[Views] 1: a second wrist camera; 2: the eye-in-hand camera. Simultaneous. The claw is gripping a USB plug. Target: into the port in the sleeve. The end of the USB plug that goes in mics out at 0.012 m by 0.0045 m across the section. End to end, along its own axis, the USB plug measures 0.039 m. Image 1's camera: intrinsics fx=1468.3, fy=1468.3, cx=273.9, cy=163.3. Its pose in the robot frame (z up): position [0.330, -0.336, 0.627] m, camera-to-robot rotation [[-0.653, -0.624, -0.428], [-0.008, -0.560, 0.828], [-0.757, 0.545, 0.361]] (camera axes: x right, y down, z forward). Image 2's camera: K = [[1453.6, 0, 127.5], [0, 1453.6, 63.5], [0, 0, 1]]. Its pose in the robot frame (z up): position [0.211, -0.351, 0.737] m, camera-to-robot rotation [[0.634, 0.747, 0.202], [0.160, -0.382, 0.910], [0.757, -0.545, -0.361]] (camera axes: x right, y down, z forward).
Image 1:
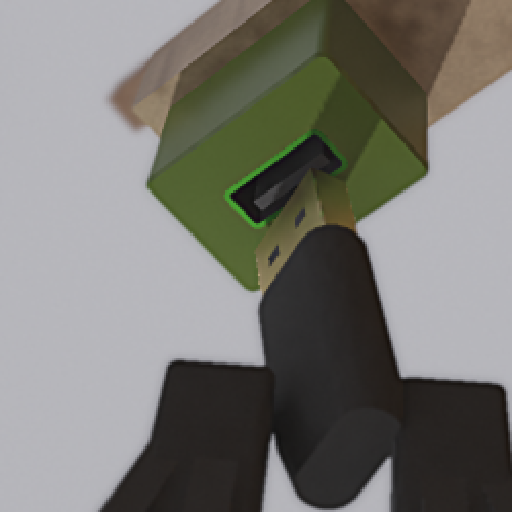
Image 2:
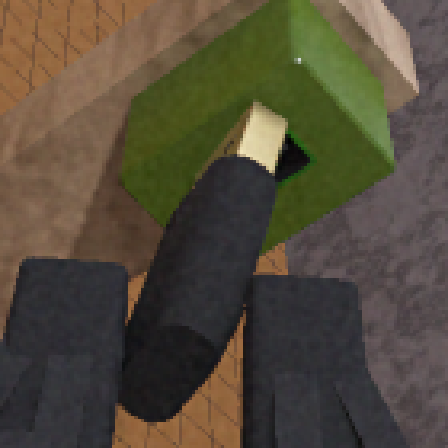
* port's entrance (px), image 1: (285, 179)
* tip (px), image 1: (299, 216)
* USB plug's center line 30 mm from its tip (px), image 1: (334, 392)
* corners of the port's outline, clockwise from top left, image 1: (228, 195), (315, 132), (344, 163), (256, 225)
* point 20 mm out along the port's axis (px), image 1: (270, 282)
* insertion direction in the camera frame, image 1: [0.08, -0.48, 0.88]
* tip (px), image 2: (242, 148)
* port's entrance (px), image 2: (255, 175)
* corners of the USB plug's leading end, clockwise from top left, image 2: (255, 98), (290, 121), (230, 195), (196, 173)
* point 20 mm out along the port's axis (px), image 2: (255, 285)
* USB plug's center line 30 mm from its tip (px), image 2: (186, 311)
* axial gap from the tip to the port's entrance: 1 mm
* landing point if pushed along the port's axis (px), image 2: (242, 144)
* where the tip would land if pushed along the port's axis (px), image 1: (300, 212)
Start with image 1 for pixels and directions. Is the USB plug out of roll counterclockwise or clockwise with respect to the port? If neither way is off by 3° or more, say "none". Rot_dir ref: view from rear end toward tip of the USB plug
counterclockwise
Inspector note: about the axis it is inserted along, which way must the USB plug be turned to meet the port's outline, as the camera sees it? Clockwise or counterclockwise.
clockwise
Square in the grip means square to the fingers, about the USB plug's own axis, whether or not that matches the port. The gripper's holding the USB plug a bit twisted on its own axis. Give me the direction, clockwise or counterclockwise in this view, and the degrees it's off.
Clockwise, 29°
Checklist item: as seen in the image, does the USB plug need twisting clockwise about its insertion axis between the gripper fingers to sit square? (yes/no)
No
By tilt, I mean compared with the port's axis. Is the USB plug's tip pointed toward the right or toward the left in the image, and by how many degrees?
Toward the left, 9°
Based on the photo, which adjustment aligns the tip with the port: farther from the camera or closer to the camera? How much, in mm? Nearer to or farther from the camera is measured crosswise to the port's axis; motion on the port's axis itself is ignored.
closer, 4 mm
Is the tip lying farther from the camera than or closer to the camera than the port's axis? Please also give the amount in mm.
farther, 4 mm
